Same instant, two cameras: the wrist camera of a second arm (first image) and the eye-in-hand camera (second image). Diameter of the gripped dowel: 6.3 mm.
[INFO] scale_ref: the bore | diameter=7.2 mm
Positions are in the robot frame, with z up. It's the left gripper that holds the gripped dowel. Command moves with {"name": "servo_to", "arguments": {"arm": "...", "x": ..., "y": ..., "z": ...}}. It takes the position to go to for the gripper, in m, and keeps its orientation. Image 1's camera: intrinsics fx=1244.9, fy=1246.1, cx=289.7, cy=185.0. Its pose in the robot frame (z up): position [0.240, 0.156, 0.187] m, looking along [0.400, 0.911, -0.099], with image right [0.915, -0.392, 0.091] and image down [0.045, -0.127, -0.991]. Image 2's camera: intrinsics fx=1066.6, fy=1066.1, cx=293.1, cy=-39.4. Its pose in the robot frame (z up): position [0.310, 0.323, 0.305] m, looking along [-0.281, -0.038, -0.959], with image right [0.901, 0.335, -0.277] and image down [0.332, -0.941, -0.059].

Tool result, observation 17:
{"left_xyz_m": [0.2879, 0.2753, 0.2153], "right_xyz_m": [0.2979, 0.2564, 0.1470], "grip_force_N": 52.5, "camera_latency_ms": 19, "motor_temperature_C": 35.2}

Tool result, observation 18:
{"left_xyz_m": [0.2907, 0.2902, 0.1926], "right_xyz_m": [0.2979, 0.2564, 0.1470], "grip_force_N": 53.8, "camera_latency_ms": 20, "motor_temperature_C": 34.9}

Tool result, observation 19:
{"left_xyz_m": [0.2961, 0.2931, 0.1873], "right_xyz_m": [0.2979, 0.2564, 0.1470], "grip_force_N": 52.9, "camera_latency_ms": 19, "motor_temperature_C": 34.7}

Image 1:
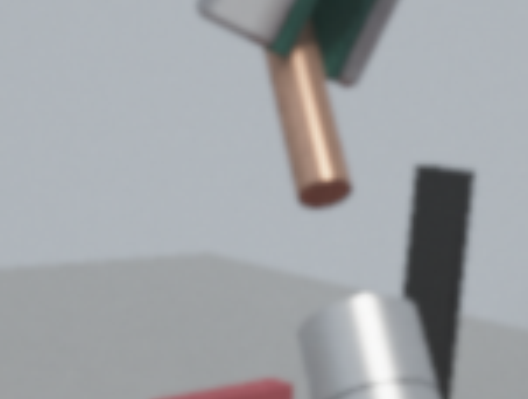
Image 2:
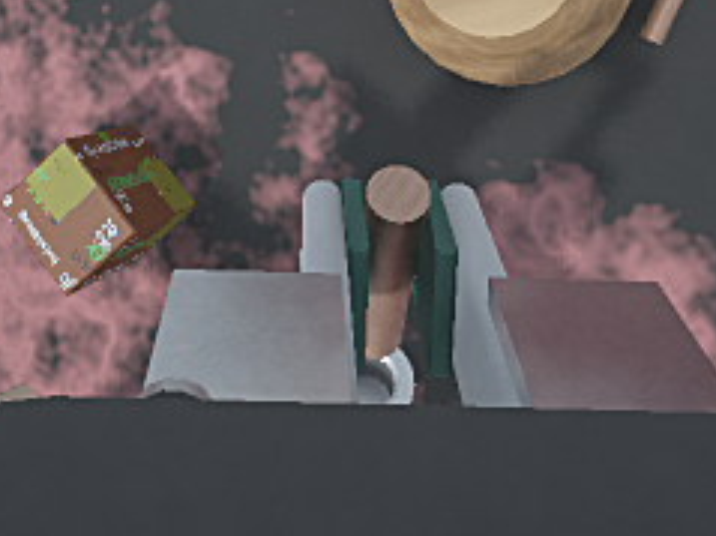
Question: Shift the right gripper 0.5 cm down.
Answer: {"name": "servo_to", "arguments": {"arm": "right", "x": 0.2979, "y": 0.2564, "z": 0.1420}}
